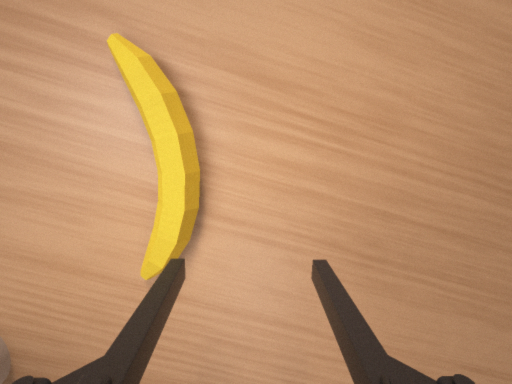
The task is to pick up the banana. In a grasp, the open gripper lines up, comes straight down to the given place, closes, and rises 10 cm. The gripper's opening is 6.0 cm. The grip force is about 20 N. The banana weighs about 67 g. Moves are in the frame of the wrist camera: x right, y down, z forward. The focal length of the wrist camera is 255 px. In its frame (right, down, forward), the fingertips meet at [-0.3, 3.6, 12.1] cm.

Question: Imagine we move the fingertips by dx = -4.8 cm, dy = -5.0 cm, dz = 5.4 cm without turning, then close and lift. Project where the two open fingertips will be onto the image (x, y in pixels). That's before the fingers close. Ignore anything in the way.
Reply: [137, 171] and [225, 172]

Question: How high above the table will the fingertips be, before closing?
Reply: 1.0 cm

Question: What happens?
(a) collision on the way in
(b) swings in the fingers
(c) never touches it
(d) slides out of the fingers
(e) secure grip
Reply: e

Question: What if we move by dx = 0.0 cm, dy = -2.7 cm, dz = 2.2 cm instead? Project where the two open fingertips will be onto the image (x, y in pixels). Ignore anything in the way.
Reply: [196, 208] and [303, 210]

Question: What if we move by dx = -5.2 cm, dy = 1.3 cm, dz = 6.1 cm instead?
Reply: [136, 261] and [220, 262]

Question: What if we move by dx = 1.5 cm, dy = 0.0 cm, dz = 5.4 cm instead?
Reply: [228, 244] and [316, 245]

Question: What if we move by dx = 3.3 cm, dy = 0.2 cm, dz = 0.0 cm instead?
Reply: [255, 272] and [380, 273]

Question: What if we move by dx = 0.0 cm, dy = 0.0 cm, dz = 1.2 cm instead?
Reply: [191, 261] and [307, 262]

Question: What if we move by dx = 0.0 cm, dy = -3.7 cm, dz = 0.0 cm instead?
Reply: [185, 190] and [311, 192]

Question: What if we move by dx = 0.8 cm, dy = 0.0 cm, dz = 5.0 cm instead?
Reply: [217, 245] and [306, 246]
